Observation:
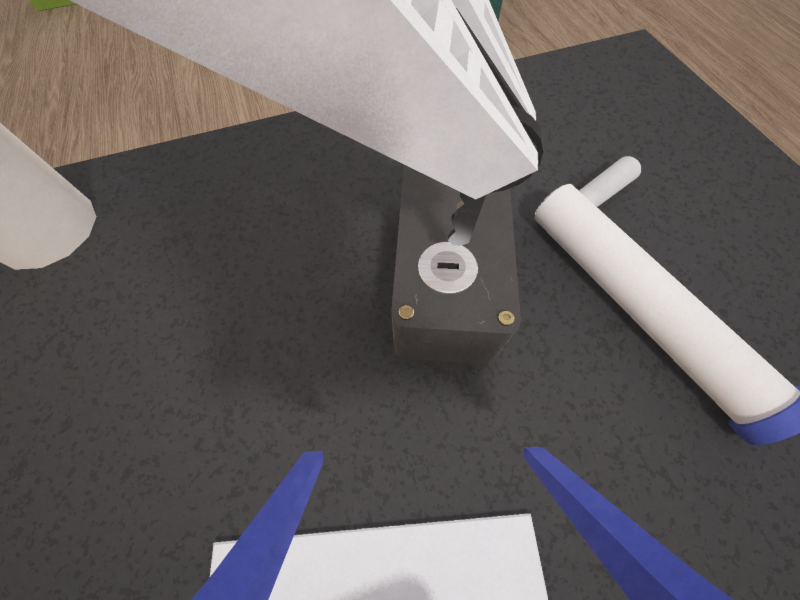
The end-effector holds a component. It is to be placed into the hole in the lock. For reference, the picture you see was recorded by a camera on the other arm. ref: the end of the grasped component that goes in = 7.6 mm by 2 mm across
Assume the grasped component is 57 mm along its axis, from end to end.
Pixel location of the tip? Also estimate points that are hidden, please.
[456, 243]
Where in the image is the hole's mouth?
[448, 265]
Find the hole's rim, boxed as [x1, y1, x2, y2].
[437, 262, 458, 269]
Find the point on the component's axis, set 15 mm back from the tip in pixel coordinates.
[463, 220]
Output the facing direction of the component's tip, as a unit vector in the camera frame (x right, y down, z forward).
[0.01, 0.31, 0.95]
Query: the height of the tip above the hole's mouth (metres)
0.0154
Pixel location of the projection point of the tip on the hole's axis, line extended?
[452, 242]
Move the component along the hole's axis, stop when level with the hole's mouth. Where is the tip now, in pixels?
[451, 266]
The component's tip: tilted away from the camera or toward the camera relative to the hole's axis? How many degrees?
7.4 deg away
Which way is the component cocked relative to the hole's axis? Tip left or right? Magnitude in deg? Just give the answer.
1.6 deg left
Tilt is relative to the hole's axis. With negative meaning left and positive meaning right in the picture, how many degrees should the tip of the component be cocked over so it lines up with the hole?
1.6°
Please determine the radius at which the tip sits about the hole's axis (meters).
0.0013
